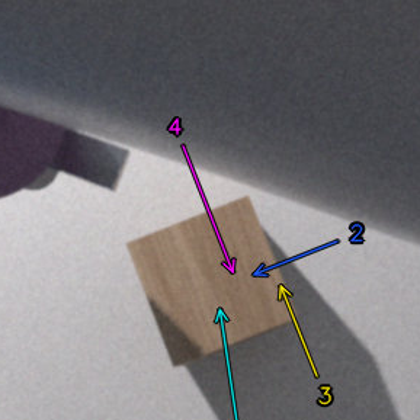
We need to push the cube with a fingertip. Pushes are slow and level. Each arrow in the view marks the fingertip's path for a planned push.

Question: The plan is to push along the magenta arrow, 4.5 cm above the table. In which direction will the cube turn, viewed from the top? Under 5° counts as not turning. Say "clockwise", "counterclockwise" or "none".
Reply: clockwise

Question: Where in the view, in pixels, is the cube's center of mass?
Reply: (215, 284)

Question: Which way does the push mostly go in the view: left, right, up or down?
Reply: down

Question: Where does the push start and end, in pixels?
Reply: From (182, 145) to (232, 272)
